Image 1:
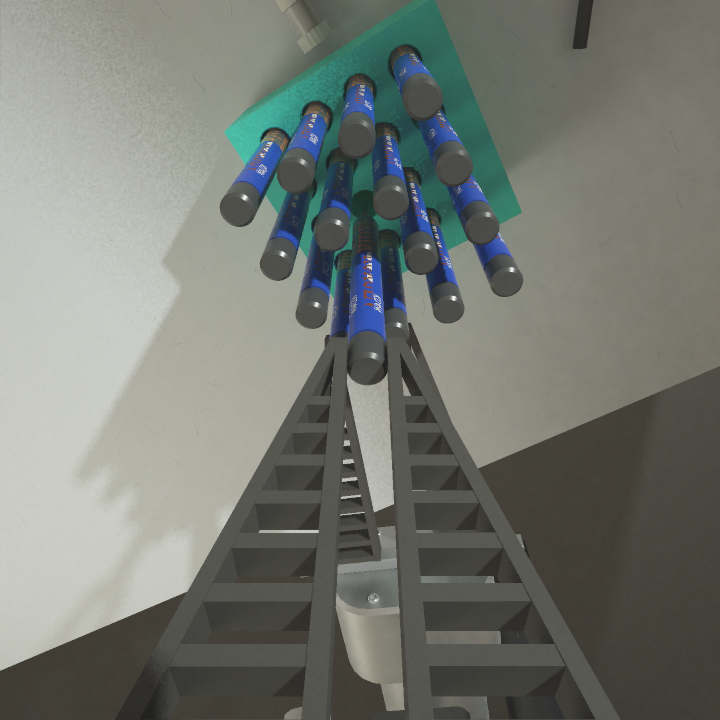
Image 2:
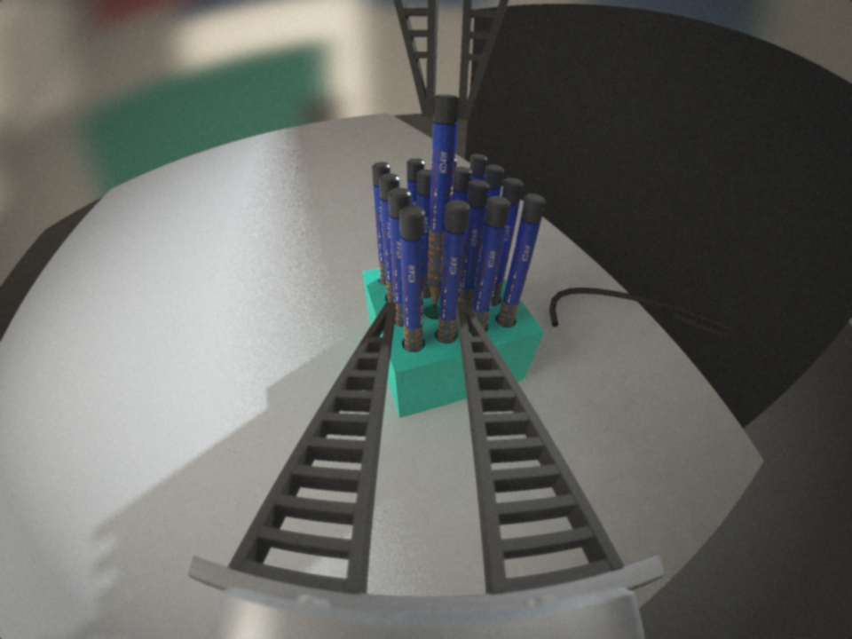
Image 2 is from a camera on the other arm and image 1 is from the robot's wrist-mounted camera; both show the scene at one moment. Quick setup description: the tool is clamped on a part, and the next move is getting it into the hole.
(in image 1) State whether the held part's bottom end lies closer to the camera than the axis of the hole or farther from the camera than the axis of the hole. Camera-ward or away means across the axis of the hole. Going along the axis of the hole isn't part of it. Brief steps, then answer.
Image 1: leading end at [365, 210], hole at [365, 205]
Image 2: leading end at [434, 308], hole at [434, 311]
Let g be the gap along the axis, d the offset away from image 1's camera, and s the offset to the right in image 1
s ≈ 0.0 mm
In image 1 it looks 2.3 mm out along the axis: 0.31 g + 0.95 d = 2.3
In image 2 it looks 1.7 mm out along the axis: 0.71 g - 0.7 d - 0.1 s = 1.7
Solving: g = 3.6 mm, d = 1.2 mm
Answer: farther
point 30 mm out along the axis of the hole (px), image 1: [365, 230]
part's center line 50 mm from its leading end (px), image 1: [365, 257]
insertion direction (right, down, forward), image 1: [0.00, -0.56, 0.83]
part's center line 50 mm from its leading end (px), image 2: [438, 237]
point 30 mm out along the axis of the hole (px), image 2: [436, 272]
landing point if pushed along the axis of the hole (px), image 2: [434, 313]
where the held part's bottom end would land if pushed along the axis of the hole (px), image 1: [365, 207]
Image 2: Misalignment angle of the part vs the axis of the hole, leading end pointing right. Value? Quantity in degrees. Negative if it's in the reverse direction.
0
